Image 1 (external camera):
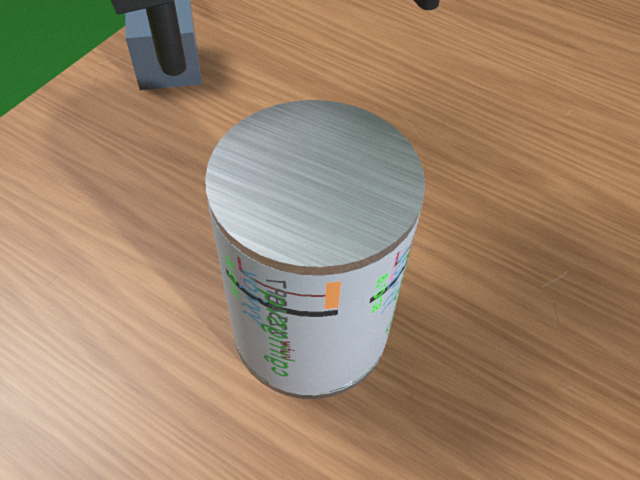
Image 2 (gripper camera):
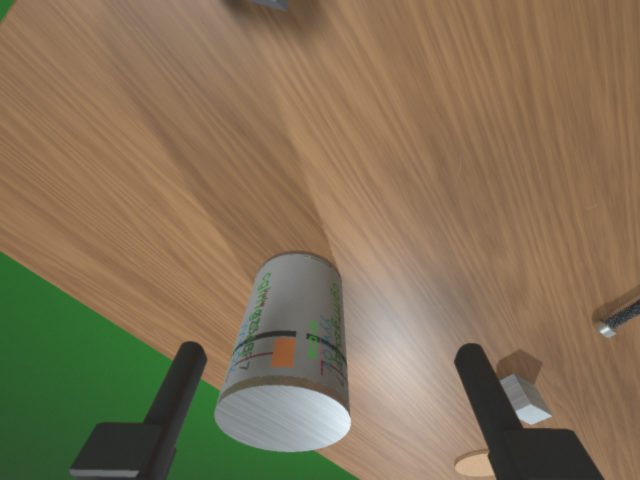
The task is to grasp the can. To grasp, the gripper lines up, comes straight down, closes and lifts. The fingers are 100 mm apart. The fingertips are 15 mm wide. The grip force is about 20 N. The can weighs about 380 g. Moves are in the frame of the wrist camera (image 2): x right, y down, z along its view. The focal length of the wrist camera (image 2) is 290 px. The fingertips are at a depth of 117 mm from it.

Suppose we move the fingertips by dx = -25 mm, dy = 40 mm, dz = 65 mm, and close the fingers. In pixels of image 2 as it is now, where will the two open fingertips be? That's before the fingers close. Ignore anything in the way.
(206, 376) and (366, 377)

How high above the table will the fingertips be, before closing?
83 mm

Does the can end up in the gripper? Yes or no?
Yes

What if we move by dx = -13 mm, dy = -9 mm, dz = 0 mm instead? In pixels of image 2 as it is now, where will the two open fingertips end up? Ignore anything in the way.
(173, 330) and (422, 331)

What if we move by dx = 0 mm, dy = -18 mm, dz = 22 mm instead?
(223, 297) and (433, 298)
